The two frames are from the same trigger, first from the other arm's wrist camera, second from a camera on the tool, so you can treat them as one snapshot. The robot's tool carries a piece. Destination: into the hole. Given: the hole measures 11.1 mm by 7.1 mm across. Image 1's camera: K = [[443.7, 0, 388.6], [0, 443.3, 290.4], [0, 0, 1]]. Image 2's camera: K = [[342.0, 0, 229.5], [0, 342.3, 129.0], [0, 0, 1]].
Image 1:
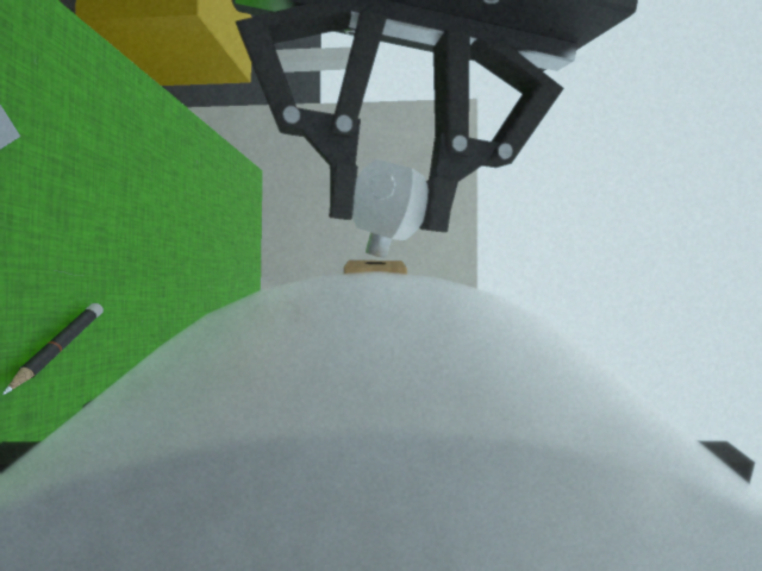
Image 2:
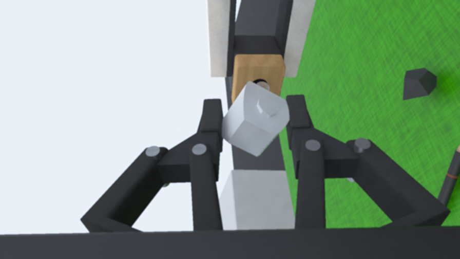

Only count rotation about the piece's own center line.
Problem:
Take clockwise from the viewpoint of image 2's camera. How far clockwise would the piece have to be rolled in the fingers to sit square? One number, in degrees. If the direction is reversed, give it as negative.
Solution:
-31
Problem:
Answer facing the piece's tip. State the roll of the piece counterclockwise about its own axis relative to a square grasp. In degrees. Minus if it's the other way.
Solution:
31
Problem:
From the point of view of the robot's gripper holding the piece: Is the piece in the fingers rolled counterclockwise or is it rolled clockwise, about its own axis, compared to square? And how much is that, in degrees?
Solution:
Clockwise, 31°
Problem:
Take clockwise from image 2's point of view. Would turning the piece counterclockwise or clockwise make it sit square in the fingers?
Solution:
Counterclockwise
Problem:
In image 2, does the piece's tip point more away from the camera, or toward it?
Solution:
Away
